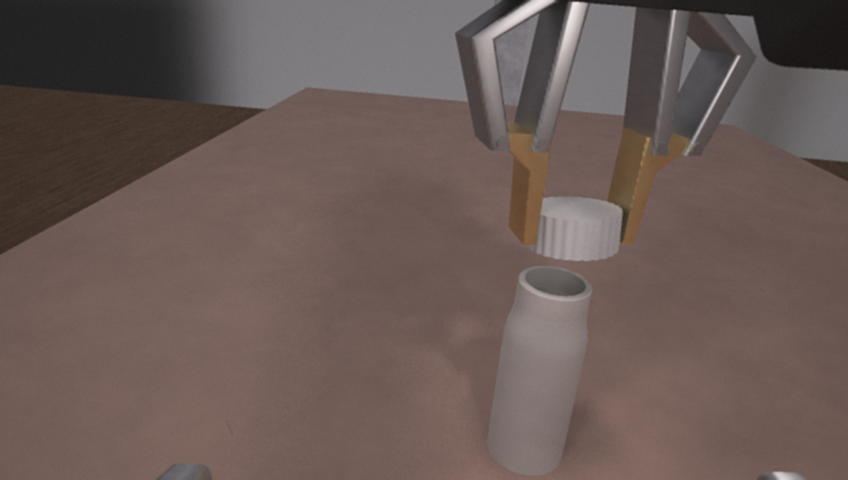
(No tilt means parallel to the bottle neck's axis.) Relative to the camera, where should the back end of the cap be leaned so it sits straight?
Toward the camera

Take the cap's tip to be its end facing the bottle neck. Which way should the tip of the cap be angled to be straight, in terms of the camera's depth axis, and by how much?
Away from the camera, 4°

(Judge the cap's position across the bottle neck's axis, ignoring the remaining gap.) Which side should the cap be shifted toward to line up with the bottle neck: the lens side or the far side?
the far side

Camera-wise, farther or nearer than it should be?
Nearer

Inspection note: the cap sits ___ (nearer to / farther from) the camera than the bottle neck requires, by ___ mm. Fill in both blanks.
Nearer to, 3 mm

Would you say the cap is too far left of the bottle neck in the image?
No

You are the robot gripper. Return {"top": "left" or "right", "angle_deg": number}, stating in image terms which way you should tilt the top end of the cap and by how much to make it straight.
{"top": "right", "angle_deg": 6}

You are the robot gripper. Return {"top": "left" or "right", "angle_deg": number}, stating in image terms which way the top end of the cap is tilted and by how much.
{"top": "left", "angle_deg": 6}
